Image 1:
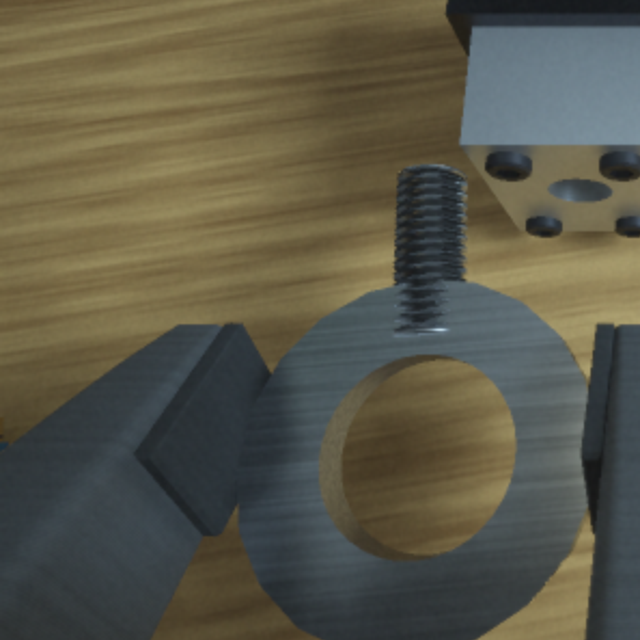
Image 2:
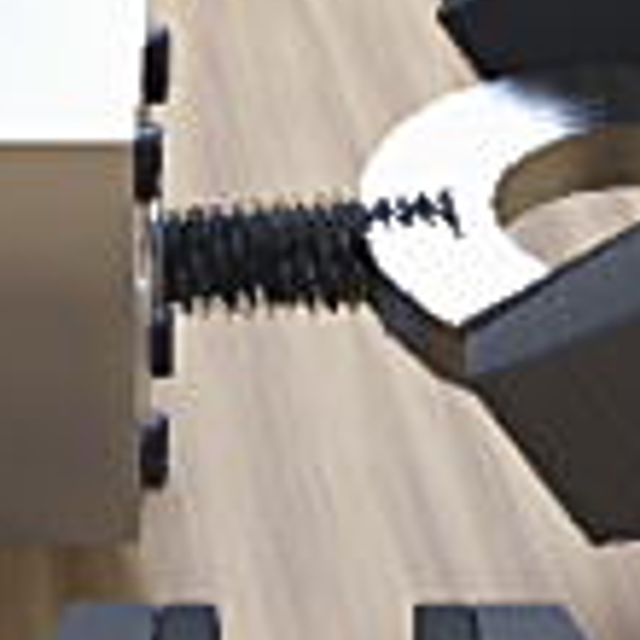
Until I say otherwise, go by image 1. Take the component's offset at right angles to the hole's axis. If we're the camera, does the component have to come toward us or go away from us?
away from us

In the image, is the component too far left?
Yes

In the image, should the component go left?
No

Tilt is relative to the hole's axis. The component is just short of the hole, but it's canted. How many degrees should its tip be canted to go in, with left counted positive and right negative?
-5°

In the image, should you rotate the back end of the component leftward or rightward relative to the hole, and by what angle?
Leftward, 5°
